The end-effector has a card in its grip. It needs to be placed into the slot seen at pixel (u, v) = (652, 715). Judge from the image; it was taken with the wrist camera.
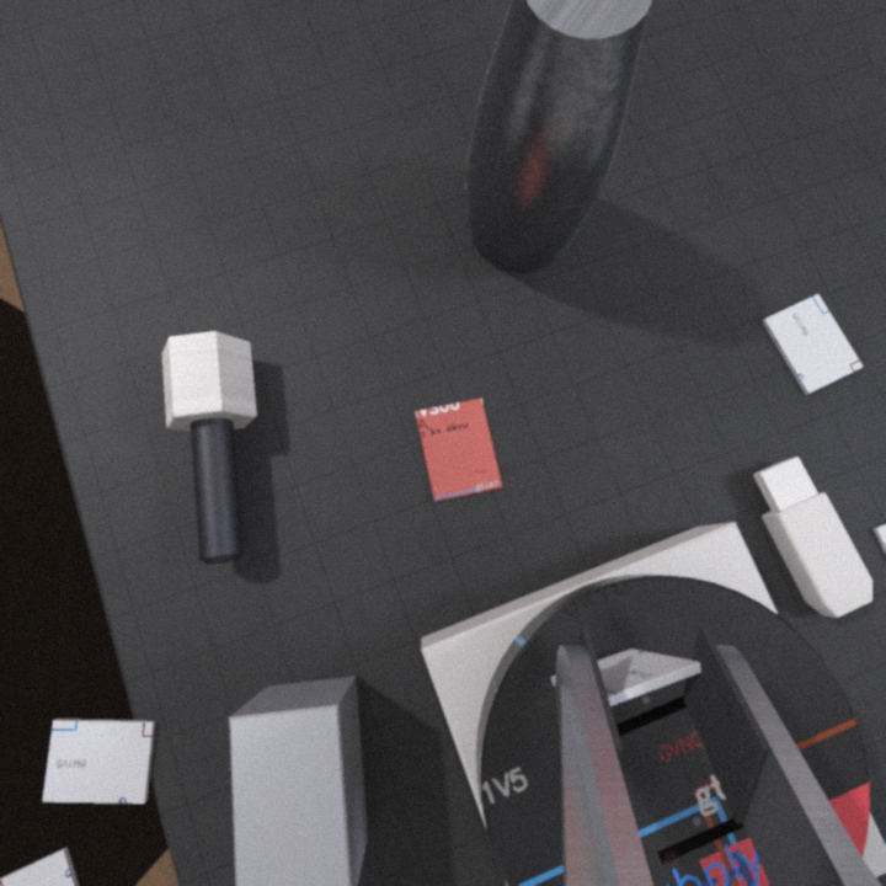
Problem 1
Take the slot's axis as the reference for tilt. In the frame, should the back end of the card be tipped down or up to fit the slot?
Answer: down

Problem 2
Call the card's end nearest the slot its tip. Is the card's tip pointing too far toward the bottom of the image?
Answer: Yes

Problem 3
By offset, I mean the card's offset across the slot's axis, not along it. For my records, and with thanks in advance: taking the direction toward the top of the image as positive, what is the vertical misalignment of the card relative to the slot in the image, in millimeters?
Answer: +12.9 mm

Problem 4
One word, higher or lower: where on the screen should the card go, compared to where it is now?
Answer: lower

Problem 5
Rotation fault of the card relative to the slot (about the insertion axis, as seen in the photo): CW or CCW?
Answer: CW

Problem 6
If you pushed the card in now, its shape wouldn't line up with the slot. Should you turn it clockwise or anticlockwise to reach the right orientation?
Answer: Turn it anticlockwise.

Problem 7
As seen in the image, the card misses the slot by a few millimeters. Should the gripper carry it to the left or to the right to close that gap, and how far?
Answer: To the right, 16.0 mm

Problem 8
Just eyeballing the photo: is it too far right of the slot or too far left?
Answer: It's too far left.

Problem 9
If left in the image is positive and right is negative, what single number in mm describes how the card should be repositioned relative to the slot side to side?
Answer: -16.0 mm

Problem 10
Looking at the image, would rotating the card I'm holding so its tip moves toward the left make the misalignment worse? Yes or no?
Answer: Yes

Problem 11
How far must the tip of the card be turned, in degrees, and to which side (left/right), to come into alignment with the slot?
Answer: 9 degrees, right

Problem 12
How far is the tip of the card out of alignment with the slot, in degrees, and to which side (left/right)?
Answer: 9 degrees, left

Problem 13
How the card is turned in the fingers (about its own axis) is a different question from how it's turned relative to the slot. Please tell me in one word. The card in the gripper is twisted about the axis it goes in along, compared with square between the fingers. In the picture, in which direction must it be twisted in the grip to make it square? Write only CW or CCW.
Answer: CW

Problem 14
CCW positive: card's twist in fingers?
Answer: +16°
